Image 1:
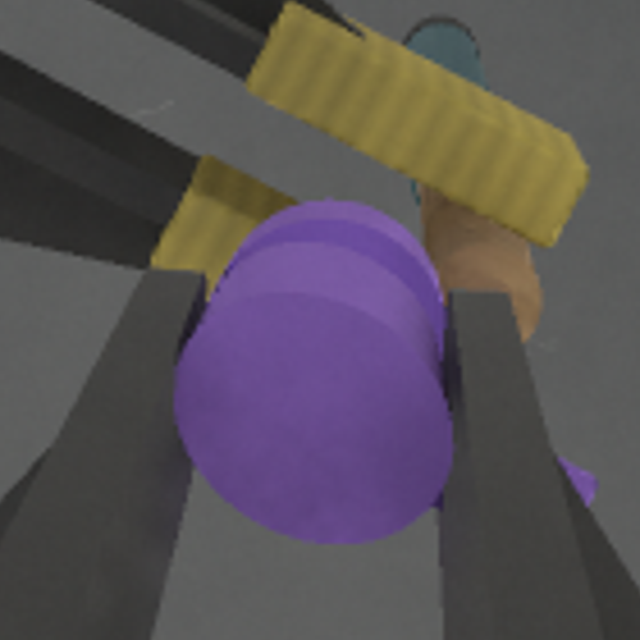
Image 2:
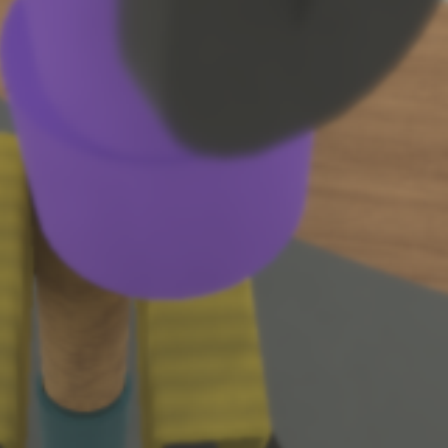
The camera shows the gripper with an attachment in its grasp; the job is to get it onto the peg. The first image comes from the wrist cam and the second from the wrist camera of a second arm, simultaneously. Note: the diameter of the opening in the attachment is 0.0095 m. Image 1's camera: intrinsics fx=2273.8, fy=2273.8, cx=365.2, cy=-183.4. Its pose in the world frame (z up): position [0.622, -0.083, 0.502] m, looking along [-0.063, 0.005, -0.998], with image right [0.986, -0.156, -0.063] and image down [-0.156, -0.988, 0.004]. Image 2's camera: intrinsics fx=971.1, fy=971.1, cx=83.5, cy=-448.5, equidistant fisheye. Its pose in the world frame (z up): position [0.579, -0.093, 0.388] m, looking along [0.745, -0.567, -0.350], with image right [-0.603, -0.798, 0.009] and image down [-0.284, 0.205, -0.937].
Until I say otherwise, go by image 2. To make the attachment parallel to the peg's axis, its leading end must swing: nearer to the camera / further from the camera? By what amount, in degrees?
Nearer, 3 degrees
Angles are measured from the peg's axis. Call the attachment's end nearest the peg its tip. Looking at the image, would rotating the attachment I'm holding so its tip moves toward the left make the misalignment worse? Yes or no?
No
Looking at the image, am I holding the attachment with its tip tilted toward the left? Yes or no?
No
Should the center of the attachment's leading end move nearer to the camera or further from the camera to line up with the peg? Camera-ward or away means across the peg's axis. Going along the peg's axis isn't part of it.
Further
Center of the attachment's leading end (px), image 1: [330, 313]
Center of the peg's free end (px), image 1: [485, 307]
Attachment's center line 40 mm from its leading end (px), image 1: [315, 406]
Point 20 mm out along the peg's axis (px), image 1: [498, 379]
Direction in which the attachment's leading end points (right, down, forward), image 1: [0.01, 0.08, 1.00]
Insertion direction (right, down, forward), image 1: [0.01, -0.02, 1.00]
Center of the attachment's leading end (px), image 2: [171, 188]
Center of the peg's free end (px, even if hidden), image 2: [83, 93]
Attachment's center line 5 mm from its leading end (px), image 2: [168, 146]
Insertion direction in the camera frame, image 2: [0.00, 0.95, 0.30]
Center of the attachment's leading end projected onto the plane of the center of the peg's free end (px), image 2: [169, 206]
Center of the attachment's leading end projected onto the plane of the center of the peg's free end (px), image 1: [331, 306]
